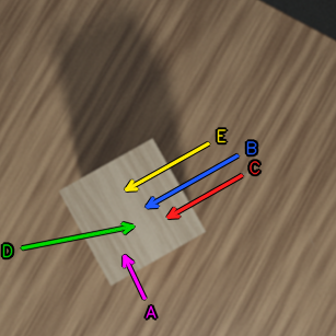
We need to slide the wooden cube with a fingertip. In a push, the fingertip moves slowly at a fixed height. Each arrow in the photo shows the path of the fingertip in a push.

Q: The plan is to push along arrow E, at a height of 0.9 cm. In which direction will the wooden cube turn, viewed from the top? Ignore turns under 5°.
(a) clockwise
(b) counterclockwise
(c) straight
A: b
